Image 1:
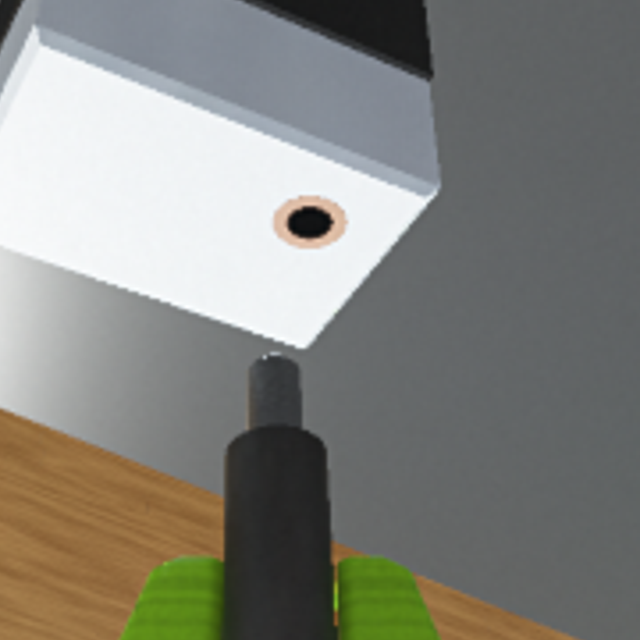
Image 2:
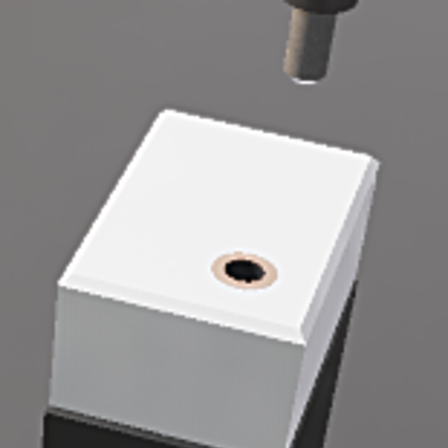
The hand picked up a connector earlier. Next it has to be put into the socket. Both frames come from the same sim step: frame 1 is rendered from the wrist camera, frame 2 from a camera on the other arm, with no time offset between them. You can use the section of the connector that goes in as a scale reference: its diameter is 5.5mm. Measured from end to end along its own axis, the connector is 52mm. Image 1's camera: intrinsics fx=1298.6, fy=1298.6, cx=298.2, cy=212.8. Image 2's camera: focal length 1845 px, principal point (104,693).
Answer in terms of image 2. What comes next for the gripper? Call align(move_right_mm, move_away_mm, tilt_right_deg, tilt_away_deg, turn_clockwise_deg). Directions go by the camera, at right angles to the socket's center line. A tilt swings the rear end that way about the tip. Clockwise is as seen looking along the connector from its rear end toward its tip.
align(-3.6, -5.4, 0, 2, 0)
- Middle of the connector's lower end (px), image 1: (273,365)
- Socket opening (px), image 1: (309,222)
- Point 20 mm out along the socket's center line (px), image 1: (310,351)
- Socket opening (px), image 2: (244,271)
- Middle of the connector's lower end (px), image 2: (304,76)
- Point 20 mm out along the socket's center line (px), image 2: (265,136)
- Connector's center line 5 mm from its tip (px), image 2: (310,39)
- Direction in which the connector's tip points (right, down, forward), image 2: [-0.08, 0.67, 0.74]
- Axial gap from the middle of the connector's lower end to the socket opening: 26.2 mm
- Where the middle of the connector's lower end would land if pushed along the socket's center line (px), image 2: (274,253)
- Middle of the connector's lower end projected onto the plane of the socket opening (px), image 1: (277,191)
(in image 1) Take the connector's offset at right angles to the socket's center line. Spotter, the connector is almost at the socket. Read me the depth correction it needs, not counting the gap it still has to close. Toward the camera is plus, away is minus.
-5.2 mm
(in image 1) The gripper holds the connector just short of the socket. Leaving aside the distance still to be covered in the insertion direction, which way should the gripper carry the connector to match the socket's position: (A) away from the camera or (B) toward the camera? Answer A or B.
A
